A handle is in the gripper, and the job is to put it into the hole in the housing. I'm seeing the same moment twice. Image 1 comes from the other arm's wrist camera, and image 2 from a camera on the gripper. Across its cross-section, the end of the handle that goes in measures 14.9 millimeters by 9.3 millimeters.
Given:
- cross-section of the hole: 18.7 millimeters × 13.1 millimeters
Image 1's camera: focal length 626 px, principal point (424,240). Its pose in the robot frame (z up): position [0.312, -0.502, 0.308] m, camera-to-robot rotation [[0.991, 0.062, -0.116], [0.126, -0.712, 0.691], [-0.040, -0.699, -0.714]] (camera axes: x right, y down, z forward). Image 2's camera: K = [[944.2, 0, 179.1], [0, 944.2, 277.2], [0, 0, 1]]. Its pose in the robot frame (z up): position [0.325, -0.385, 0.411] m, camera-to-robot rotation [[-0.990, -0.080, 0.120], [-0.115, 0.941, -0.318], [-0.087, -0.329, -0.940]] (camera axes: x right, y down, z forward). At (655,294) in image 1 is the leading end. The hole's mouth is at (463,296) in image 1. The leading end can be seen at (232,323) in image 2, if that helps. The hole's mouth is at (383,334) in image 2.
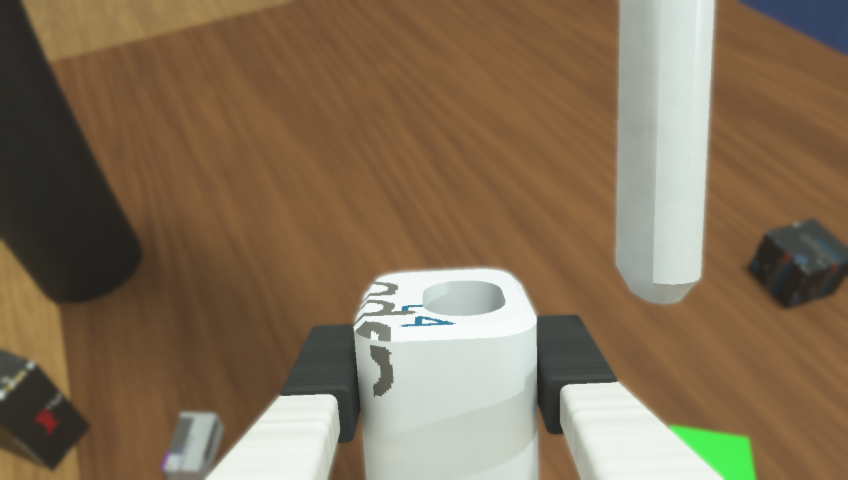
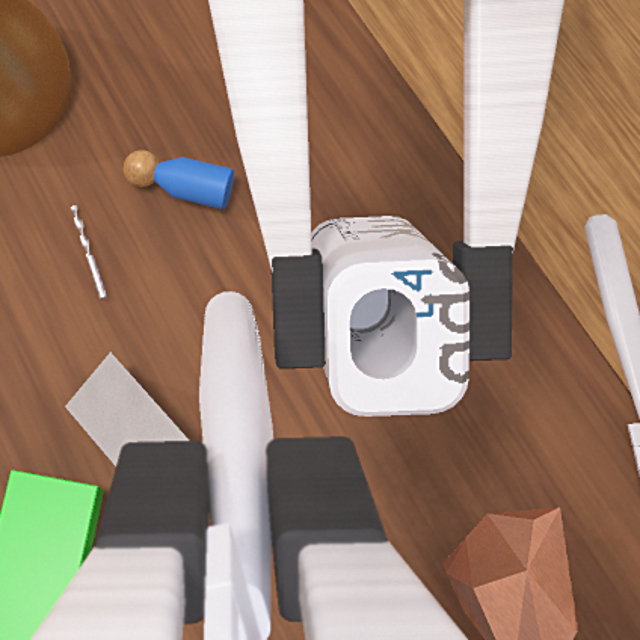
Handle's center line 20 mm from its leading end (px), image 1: (659,164)
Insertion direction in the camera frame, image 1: [0.05, 0.97, 0.22]
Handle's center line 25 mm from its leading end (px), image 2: (234,361)
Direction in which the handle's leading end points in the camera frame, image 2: [0.04, -0.21, 0.98]
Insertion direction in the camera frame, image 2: [0.05, -0.24, 0.97]
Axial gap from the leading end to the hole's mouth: 0 mm
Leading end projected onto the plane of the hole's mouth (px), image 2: (232,323)
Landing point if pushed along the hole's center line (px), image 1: (655,295)
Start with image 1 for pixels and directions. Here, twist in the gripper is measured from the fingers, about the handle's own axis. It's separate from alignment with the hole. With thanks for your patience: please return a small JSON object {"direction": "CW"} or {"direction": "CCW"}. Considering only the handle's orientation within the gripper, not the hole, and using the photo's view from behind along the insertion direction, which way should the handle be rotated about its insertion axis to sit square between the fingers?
{"direction": "CW"}
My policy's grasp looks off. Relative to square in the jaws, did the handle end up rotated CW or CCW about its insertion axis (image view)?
CCW
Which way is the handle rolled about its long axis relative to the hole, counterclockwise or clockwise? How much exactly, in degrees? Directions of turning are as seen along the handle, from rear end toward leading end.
12° counterclockwise
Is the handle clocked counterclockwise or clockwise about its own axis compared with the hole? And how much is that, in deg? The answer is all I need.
12° counterclockwise
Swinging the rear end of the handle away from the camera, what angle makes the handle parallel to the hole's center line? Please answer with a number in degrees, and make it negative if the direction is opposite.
1
